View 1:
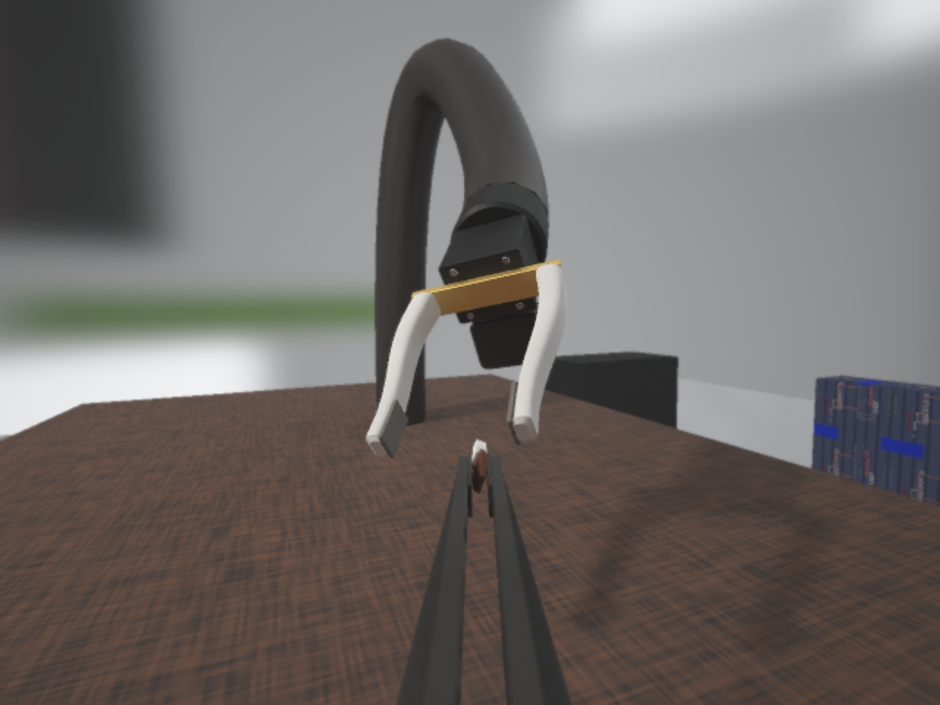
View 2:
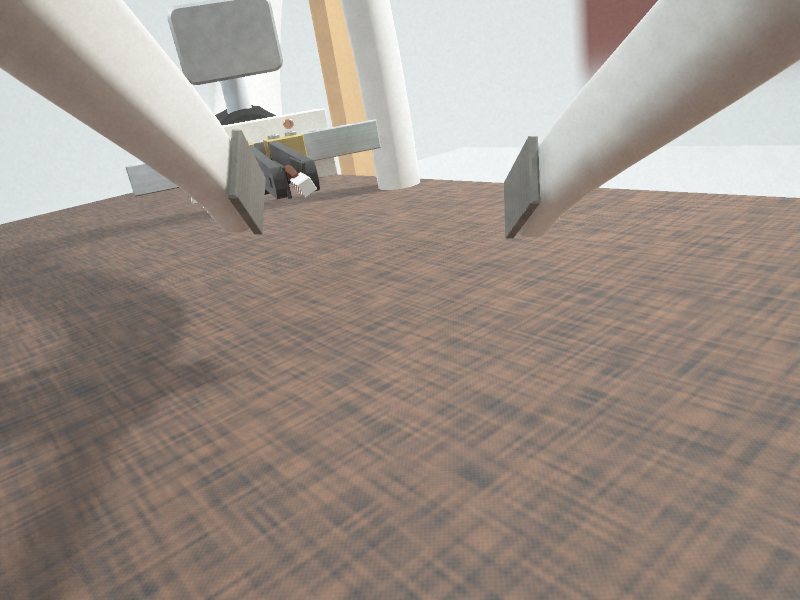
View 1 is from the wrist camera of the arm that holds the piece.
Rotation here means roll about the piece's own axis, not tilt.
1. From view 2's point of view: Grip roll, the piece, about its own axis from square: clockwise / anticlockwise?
anticlockwise
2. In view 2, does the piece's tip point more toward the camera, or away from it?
toward
